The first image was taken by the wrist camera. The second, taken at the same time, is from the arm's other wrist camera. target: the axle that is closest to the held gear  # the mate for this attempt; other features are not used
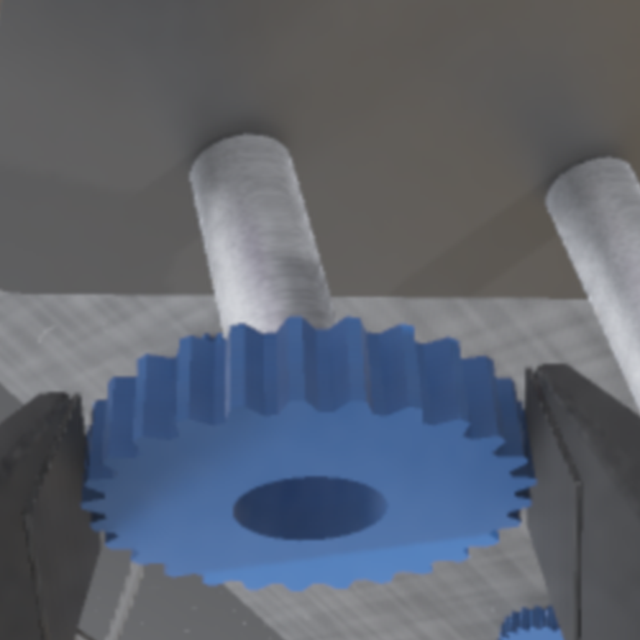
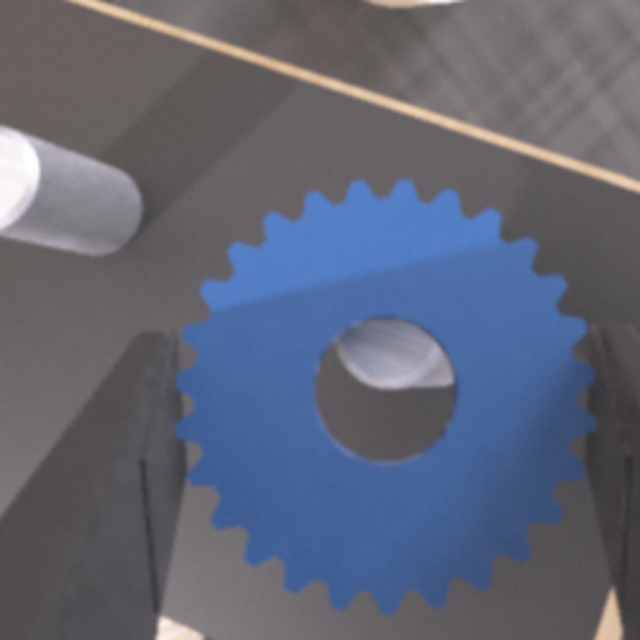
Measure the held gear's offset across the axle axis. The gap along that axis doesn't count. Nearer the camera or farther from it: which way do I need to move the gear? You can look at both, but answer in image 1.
Farther from it.

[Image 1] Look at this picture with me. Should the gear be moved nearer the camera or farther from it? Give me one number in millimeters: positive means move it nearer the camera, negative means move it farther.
-5.9 mm

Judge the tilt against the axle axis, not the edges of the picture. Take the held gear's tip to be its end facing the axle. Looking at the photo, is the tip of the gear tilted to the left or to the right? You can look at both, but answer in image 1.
To the right.

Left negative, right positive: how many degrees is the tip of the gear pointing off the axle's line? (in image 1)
11°
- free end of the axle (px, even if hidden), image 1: (304, 424)
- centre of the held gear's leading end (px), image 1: (307, 433)
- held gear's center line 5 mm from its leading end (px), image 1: (309, 485)
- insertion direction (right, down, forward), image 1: [-0.22, -0.77, 0.61]
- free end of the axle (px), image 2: (387, 329)
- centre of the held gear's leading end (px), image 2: (384, 389)
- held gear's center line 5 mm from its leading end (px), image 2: (384, 389)
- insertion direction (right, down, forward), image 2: [0.19, 0.21, 0.96]
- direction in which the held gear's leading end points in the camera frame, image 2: [0.01, 0.22, 0.98]
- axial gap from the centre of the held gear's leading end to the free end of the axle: 4.0 mm
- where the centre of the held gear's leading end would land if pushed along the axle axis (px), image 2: (392, 389)
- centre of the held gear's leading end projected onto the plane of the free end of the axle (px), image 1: (297, 395)

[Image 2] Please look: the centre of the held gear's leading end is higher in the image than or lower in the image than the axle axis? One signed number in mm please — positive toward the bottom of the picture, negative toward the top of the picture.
+5.8

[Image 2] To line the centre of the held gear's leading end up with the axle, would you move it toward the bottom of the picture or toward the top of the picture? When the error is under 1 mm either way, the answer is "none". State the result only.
up

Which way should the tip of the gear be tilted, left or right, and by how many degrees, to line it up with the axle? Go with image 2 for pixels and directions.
Right, 11 degrees

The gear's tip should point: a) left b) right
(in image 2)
b
